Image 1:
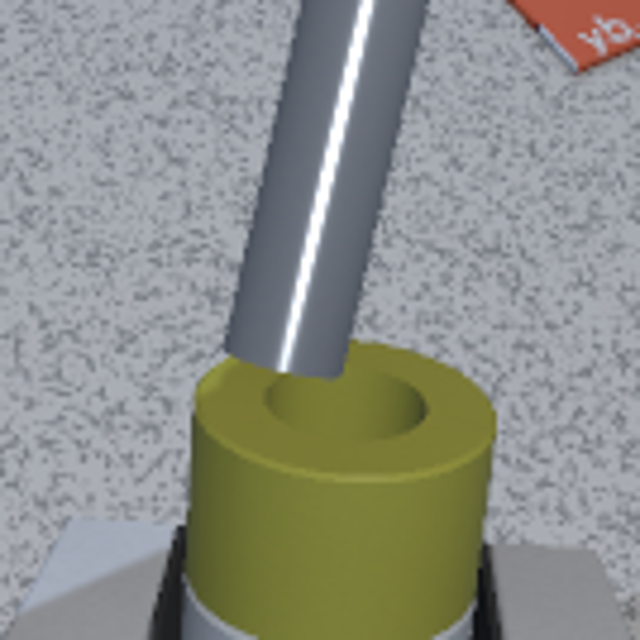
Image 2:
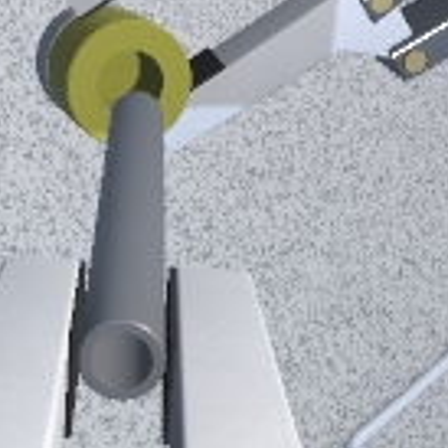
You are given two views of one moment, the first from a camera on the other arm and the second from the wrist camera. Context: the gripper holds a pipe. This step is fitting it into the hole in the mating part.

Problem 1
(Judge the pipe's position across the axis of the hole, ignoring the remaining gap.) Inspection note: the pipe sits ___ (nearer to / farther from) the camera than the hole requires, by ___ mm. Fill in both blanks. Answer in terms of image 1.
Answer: Farther from, 2.6 mm
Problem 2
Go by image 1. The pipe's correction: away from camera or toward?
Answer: Toward the camera.
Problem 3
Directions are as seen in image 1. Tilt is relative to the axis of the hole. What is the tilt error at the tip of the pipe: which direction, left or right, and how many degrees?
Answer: Left, 8.4°
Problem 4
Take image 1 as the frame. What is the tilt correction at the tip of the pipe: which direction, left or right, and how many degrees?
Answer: Right, 8.4°
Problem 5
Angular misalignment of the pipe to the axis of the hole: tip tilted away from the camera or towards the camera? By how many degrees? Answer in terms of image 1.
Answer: 17.0° towards
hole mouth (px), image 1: (346, 401)
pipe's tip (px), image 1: (282, 361)
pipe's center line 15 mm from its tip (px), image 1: (325, 175)
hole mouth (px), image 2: (130, 84)
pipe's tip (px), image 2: (137, 117)
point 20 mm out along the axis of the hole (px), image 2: (166, 109)
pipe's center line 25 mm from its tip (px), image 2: (134, 161)
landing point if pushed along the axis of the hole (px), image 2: (134, 115)
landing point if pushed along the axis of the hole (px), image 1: (281, 381)
